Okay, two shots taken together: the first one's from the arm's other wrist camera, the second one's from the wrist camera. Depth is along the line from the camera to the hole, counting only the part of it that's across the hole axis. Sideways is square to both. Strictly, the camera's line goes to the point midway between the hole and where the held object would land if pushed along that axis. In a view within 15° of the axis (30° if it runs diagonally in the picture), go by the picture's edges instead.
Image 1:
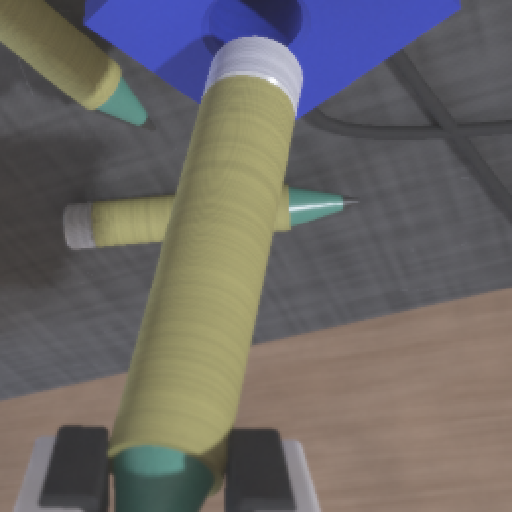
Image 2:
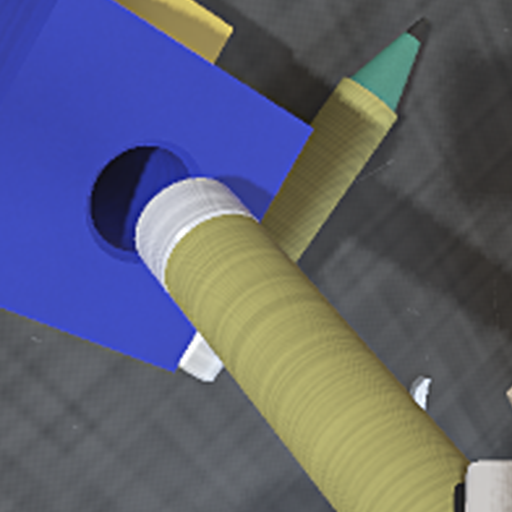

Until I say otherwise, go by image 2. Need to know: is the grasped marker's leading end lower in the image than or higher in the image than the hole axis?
Higher
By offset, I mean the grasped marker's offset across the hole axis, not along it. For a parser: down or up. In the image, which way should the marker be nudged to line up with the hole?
down
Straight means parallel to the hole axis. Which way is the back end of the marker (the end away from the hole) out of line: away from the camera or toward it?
Away from the camera
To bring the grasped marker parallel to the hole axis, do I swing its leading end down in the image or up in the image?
Down
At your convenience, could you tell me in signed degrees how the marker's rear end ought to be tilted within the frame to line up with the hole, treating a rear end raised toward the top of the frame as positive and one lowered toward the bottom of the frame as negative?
+10.5°
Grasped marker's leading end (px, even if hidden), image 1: [256, 73]
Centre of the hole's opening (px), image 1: [255, 27]
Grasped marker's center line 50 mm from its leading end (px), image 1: [205, 293]
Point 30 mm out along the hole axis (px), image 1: [259, 159]
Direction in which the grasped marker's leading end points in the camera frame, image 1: [0.21, -0.85, 0.49]
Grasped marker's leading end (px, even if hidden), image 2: [185, 223]
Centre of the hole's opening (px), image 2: [147, 202]
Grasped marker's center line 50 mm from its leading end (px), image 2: [360, 435]
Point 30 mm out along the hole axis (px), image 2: [252, 277]
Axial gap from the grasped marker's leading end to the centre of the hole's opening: 0.0098 m
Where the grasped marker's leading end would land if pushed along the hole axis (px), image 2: [153, 200]
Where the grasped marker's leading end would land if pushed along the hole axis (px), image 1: [255, 32]
